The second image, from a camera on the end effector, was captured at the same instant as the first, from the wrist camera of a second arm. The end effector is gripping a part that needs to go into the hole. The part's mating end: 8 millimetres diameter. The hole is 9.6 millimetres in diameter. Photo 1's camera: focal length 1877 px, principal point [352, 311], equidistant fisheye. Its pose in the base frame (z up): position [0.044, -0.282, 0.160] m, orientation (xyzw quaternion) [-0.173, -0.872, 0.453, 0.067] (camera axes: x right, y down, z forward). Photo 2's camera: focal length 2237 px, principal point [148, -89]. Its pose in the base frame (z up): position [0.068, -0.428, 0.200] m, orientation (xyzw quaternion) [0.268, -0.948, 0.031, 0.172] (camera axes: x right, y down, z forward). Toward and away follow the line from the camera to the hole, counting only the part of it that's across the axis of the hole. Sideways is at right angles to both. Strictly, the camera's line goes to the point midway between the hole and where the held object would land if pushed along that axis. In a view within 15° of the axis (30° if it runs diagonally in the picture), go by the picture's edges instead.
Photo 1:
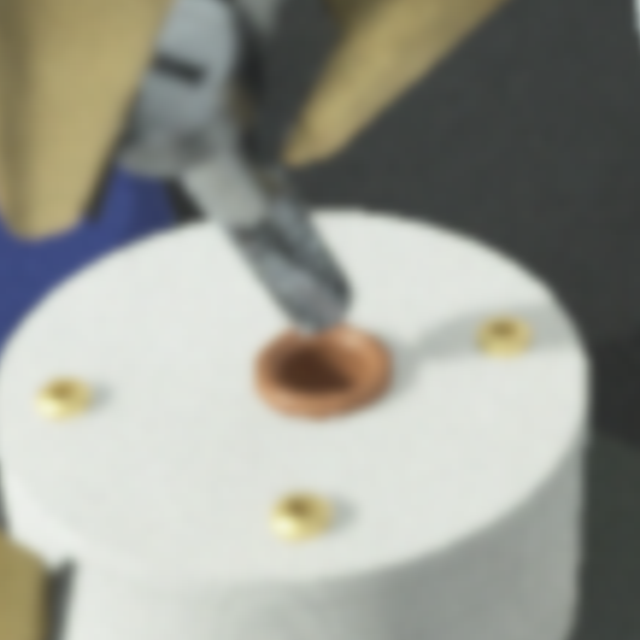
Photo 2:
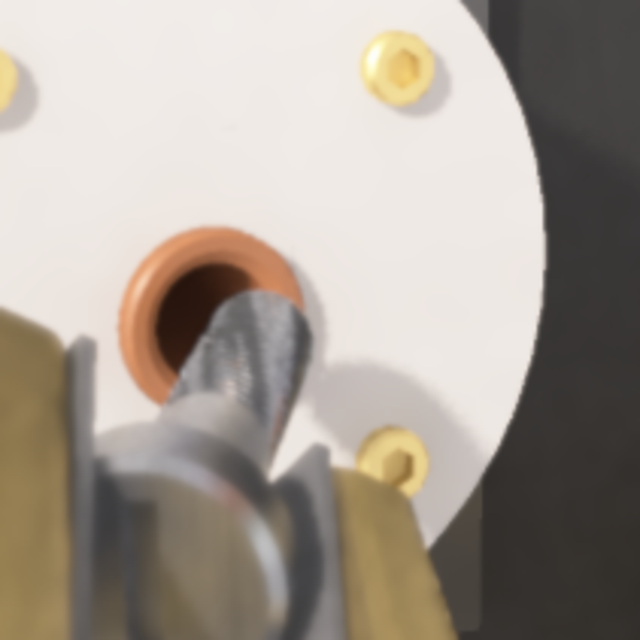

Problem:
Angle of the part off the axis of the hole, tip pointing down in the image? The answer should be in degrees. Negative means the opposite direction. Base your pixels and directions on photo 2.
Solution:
-19
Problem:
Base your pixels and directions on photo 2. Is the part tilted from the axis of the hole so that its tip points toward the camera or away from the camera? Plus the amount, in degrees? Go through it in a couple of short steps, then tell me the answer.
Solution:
Tip at [262, 340]
30 mm back along its center line: [192, 489]
If it were straight, that would be at [455, 446]
The difference has a component of 178.3 px toward the camera
At about 14.76 px/mm, that's 178.3 / 14.76 = 12.1 mm
Its tail end leans asin(12.1 / 30) = 24° that way, so its tip points away from the camera
Answer: 24 deg away
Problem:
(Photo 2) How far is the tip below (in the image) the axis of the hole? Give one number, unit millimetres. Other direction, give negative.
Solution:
-0.7
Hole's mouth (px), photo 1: [322, 360]
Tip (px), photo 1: [319, 300]
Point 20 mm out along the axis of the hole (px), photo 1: [312, 196]
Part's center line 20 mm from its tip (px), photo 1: [255, 208]
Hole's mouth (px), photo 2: [218, 327]
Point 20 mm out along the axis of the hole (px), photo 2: [328, 388]
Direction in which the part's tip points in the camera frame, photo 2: [0.19, -0.11, 0.98]
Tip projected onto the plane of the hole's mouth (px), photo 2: [225, 321]
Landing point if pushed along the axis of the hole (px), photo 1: [322, 356]
